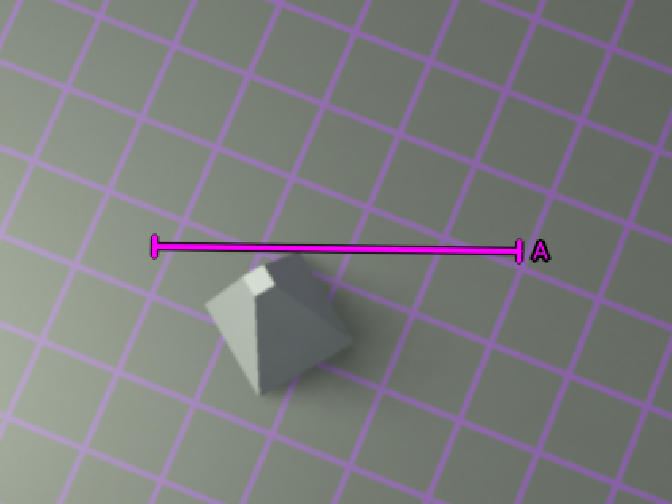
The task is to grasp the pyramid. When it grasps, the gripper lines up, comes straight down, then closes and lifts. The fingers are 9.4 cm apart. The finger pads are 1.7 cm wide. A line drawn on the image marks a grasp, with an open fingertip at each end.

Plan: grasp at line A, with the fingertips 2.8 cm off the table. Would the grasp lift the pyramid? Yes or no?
No
